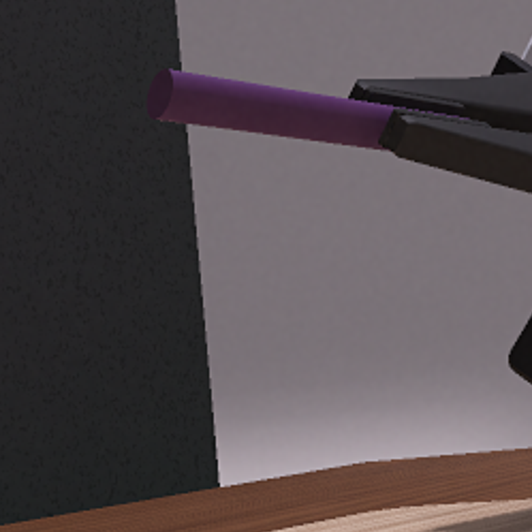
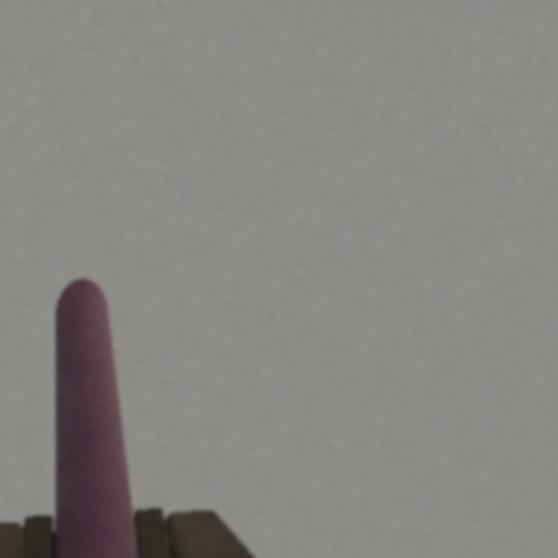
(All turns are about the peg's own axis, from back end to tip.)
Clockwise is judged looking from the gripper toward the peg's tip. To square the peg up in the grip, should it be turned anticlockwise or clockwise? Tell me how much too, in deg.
Anticlockwise, 6.2°
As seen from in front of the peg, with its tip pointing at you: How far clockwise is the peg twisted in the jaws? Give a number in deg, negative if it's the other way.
-6.2
